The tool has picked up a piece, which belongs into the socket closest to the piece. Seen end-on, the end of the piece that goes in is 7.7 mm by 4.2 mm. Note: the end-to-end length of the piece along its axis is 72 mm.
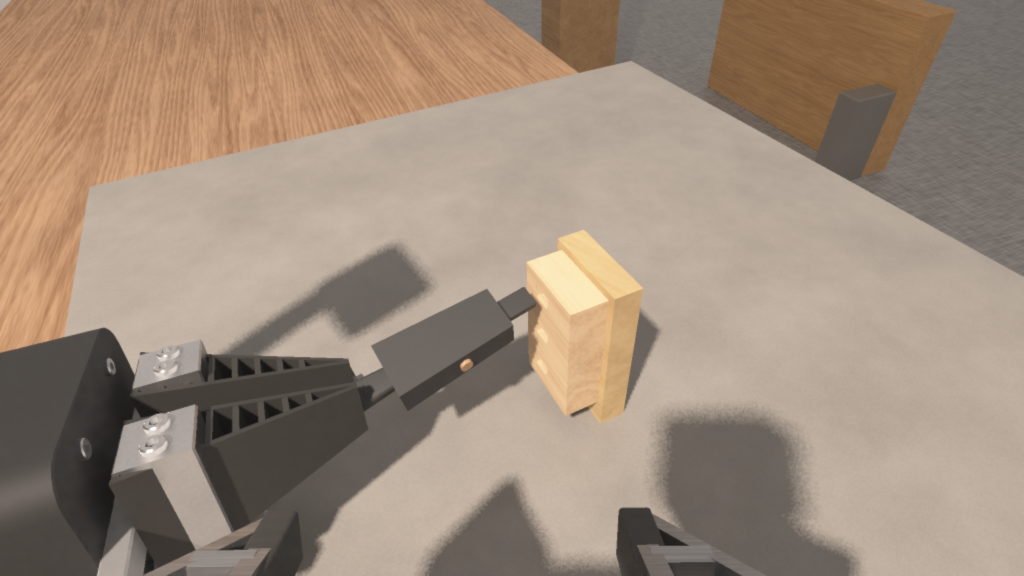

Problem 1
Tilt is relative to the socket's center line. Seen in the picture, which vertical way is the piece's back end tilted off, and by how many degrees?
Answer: Down, 9.5°
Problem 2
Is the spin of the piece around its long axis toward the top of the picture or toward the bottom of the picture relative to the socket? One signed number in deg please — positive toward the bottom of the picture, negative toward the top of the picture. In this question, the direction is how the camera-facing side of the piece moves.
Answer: 15.9
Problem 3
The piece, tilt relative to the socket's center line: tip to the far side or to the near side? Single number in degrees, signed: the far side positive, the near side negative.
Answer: -3.3
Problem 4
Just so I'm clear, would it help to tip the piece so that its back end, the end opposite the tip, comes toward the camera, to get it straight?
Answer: Yes
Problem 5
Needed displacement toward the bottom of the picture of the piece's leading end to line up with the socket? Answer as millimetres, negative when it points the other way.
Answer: 1.5
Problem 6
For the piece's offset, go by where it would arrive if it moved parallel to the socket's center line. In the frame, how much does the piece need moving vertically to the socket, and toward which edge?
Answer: 1.5 mm, toward the bottom edge
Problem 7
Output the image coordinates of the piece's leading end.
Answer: [530, 297]
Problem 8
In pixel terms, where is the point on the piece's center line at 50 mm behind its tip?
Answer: [396, 374]
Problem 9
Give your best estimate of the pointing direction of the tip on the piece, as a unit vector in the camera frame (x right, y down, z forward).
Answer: [0.84, -0.48, 0.25]
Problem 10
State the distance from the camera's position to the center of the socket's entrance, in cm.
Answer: 19.0 cm
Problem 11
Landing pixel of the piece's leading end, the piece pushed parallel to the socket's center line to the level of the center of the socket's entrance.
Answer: [540, 293]
